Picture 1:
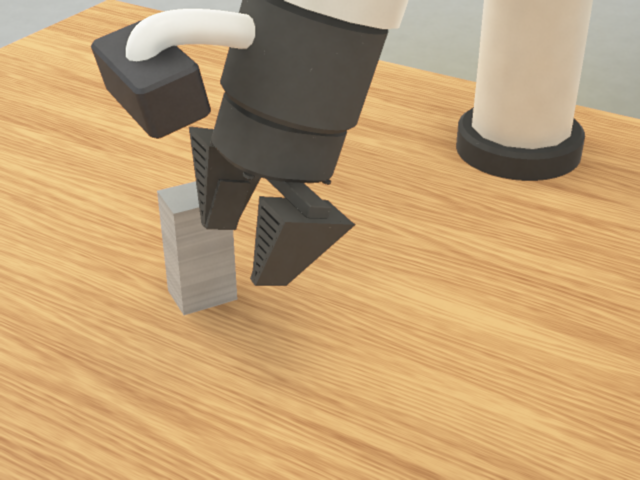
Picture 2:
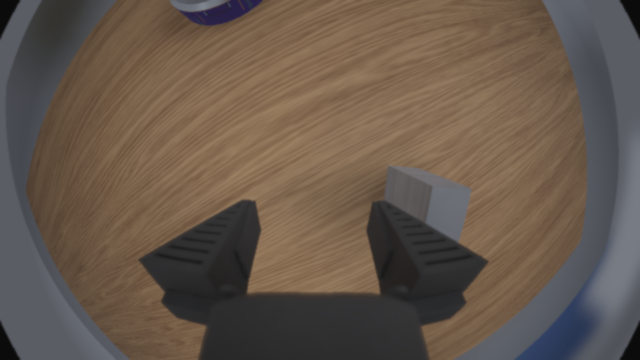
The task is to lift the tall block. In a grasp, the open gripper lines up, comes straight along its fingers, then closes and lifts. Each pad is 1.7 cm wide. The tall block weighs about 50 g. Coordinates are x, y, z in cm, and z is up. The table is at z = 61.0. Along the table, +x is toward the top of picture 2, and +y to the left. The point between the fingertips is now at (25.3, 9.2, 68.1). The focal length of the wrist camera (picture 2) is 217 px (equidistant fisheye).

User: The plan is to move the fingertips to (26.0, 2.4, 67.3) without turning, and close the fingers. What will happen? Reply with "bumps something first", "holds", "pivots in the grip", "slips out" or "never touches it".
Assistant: holds

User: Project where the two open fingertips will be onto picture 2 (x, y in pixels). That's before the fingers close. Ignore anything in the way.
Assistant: (407, 194) and (478, 192)

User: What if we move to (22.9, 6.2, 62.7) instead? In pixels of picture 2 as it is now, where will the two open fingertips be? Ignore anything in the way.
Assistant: (322, 220) and (387, 219)

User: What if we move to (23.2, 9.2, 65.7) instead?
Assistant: (272, 235) and (355, 236)

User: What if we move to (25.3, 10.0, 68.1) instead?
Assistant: (239, 215) and (348, 217)

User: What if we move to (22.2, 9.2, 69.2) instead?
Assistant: (261, 289) and (367, 290)

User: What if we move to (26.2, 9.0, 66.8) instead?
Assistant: (268, 188) and (367, 189)

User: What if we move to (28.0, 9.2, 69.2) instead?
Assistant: (246, 155) and (380, 156)

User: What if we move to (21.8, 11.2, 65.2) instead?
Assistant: (243, 250) and (319, 253)
